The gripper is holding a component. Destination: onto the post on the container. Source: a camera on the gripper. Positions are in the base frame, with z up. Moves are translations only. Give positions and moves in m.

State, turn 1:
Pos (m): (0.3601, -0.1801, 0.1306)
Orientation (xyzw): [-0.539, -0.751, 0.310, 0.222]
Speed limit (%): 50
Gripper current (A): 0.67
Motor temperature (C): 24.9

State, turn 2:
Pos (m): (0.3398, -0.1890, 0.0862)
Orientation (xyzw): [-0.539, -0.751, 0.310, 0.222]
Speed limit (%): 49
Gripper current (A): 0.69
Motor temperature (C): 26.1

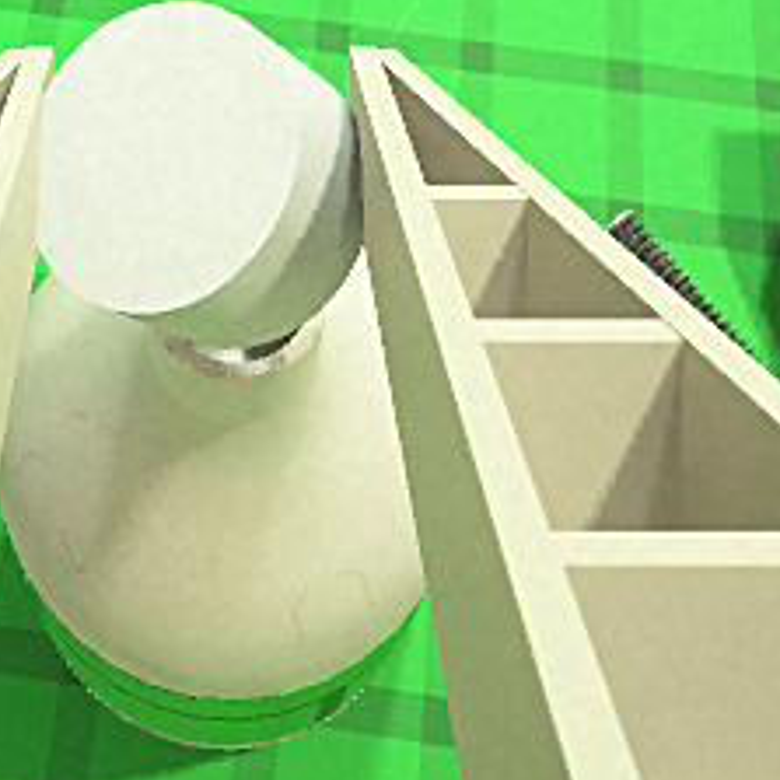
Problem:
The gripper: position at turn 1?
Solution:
(0.3601, -0.1801, 0.1306)
